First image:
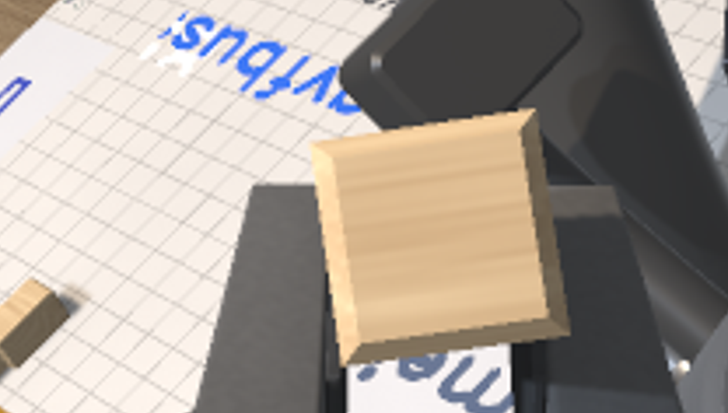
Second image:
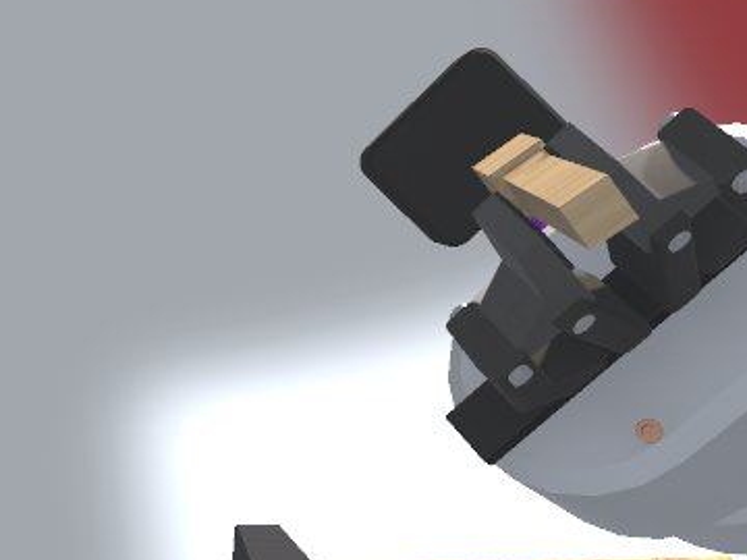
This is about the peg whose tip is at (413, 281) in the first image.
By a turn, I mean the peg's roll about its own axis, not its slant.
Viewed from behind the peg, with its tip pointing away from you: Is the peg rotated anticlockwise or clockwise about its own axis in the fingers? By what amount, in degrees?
Anticlockwise, 9°
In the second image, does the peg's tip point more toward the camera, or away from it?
Toward
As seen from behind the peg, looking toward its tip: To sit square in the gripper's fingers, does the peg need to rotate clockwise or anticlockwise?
Clockwise
